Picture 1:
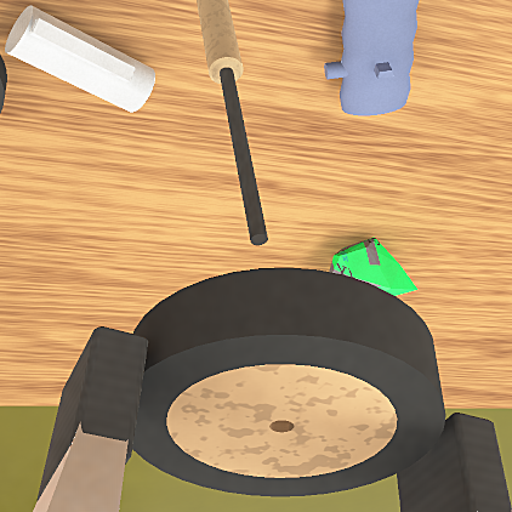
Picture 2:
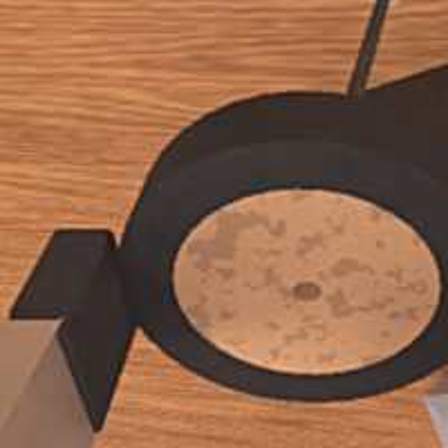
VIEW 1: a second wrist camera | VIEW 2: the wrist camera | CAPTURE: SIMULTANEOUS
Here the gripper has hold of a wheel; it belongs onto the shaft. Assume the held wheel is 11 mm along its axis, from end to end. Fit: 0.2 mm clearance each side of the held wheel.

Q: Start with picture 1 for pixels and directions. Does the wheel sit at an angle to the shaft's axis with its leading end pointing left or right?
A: Right
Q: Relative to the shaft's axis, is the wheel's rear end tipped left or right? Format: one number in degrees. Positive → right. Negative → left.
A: -10
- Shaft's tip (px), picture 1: (259, 239)
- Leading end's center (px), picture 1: (282, 357)
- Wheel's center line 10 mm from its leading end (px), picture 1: (281, 422)
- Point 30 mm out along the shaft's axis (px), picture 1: (291, 402)
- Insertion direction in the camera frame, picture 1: [-0.18, -0.62, 0.76]
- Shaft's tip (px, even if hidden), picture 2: (344, 127)
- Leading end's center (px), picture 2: (313, 230)
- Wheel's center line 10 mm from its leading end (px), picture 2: (307, 287)
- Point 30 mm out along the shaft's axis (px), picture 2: (300, 273)
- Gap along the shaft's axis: 22.8 mm
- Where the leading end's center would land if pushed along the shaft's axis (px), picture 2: (344, 126)
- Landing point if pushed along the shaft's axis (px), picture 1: (258, 240)
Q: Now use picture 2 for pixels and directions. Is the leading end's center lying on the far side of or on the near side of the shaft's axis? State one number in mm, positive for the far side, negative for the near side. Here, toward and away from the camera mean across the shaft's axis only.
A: -0.1
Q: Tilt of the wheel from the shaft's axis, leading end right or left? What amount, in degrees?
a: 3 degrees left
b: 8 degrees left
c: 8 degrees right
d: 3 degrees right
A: b
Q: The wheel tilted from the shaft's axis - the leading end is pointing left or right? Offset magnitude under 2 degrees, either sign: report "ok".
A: Left
